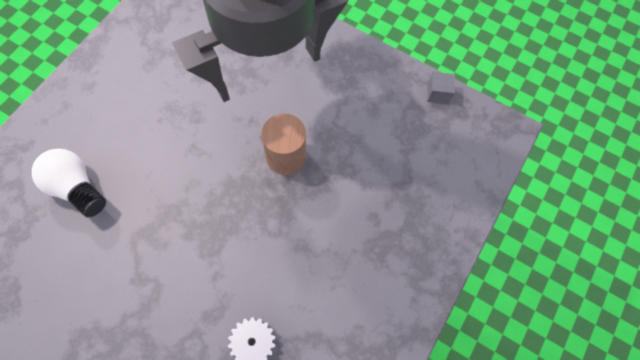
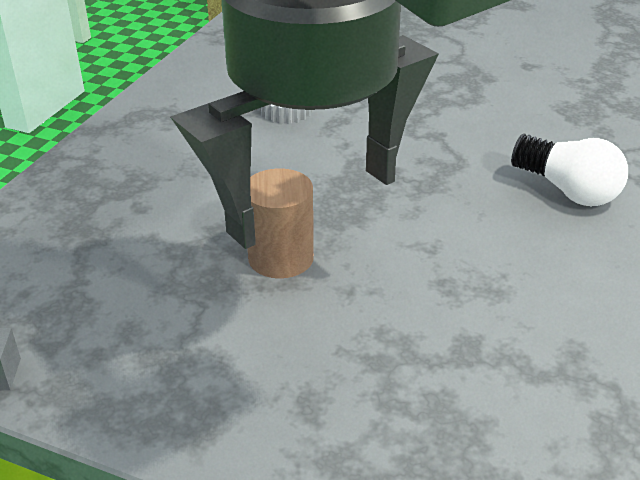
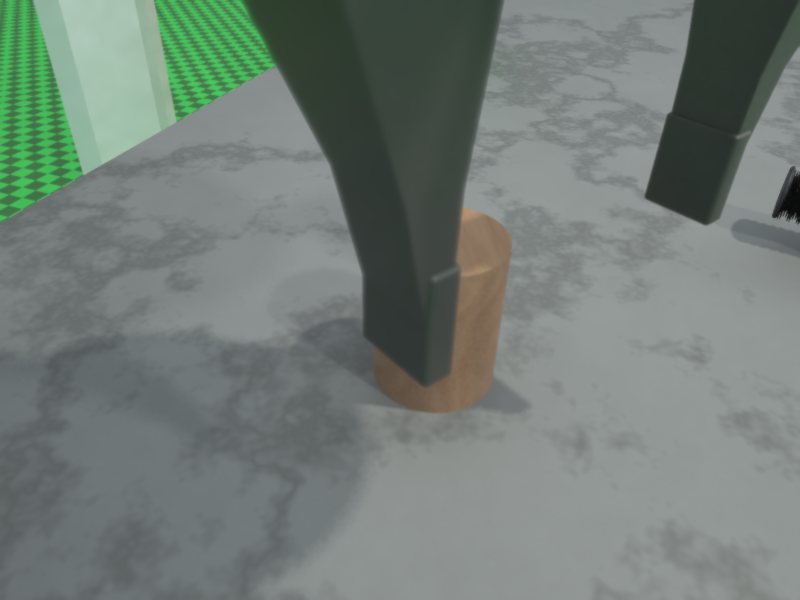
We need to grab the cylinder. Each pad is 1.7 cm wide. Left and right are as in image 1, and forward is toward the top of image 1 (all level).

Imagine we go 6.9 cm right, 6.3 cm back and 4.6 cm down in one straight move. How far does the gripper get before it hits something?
About 5.0 cm
